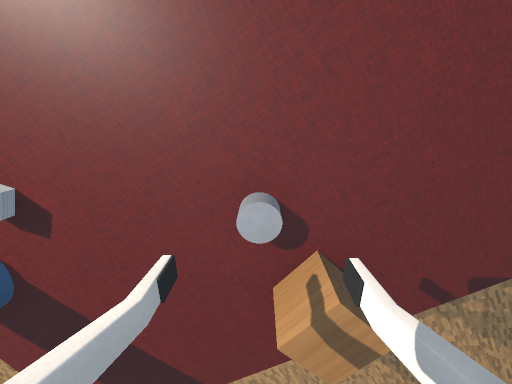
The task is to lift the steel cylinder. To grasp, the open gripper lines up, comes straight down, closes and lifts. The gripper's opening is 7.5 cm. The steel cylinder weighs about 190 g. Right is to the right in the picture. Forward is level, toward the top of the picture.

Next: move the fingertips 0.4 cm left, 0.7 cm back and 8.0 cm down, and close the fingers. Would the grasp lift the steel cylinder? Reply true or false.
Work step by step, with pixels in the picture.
Open fingertips: [210, 209] and [301, 210]
Their height above the table: 1.6 cm
Way in: clear.
The fingers overlap it by 0.8 cm from their tips.
Width at the pads: 3.5 cm
Once gripped, the pads press on it about 5° from head-on.
Weight: about 190 g
Center of mass: [259, 217], 0.8 cm horizontally from the middle of where it's gripped
The pads can hold that.
Answer: true

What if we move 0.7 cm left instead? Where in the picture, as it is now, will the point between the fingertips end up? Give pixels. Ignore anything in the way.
[243, 267]

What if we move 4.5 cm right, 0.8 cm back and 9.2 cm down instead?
[311, 206]

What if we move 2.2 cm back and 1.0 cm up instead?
[259, 324]

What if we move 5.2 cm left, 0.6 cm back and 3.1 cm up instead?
[97, 344]

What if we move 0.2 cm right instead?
[265, 267]

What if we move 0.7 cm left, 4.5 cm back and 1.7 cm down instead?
[247, 312]

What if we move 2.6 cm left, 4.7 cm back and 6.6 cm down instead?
[228, 262]
